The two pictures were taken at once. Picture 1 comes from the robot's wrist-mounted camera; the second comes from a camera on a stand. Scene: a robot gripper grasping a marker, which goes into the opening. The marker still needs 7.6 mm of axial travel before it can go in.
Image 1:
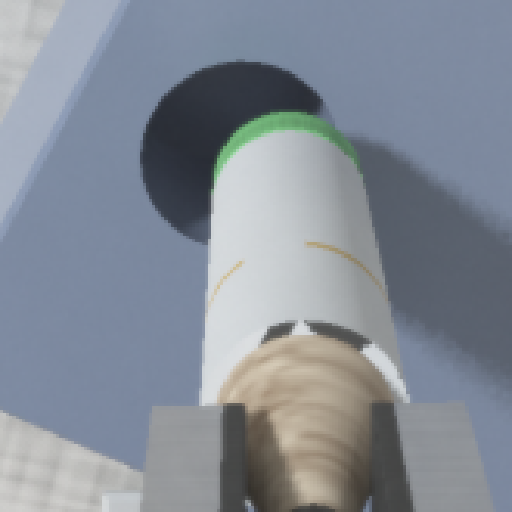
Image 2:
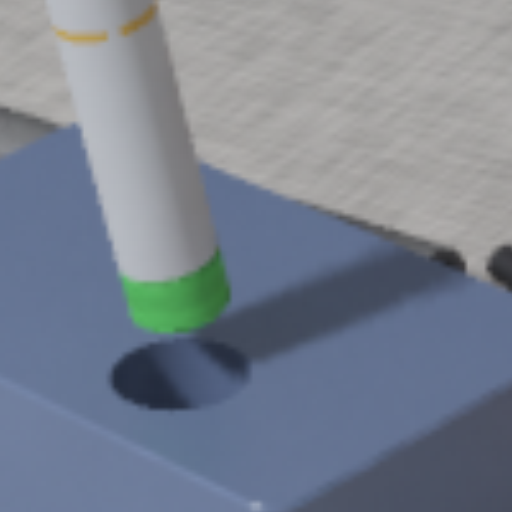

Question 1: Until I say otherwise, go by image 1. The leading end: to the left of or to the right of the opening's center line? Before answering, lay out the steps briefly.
Leading end at (288, 182), opening at (240, 157)
Gap along the axis ≈ 7.6 mm
Pushed straight in, it lands at (278, 152)
Its miss has a component of 38.7 px right
Scale that way ≈ 10.94 px/mm
Offset = 38.7 / 10.94 = 3.5 mm
Final answer: Right
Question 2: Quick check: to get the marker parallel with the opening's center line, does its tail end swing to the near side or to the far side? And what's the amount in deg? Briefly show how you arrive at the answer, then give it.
If it were straight, the marker would be seen about 22° from end-on
It's seen about 14° from end-on
Its tail end leans 22 - 14 = 8° to the near side, so its leading end points to the far side
Final answer: Far side, 8°
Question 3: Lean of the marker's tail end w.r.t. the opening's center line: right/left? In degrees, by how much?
Left, 3°
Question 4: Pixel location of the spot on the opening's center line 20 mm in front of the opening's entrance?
(261, 242)
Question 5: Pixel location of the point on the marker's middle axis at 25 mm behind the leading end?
(293, 258)
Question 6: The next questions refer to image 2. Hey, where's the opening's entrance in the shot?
(180, 374)
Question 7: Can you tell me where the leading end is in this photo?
(182, 309)
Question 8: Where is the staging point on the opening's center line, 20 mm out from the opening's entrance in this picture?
(171, 238)
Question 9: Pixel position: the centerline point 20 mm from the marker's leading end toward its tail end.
(148, 179)
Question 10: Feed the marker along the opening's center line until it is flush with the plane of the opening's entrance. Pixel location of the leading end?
(186, 360)
